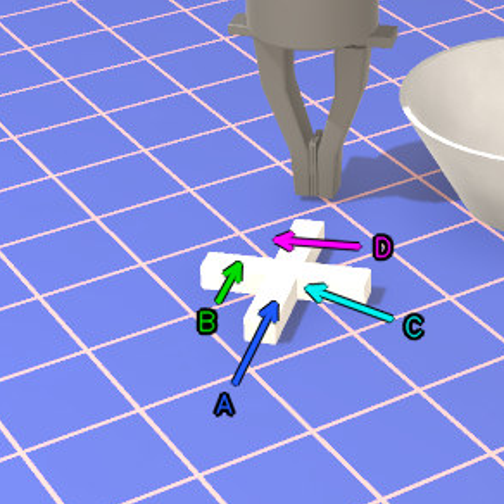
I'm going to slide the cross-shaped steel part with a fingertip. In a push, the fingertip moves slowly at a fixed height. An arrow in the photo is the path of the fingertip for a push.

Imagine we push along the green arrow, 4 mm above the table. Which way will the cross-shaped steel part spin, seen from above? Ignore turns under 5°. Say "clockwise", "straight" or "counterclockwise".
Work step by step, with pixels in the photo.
The push goes from (218, 301) to (238, 264).
In the photo, it goes mostly up.
The center of mass is at (286, 278).
The push's line passes left of the center of mass.
Pushing up, left of the center of mass, turns it clockwise.
Answer: clockwise
